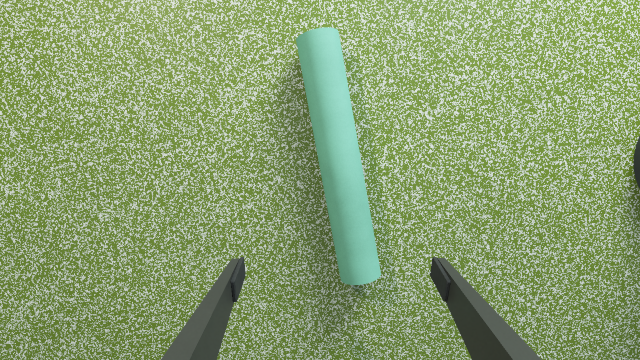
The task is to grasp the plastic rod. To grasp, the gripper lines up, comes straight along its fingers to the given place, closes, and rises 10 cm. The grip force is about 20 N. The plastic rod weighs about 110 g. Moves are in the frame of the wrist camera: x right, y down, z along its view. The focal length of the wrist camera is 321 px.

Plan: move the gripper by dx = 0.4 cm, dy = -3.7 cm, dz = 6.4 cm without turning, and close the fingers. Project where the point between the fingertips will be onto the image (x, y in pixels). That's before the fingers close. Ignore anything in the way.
(339, 189)

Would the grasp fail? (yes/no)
no
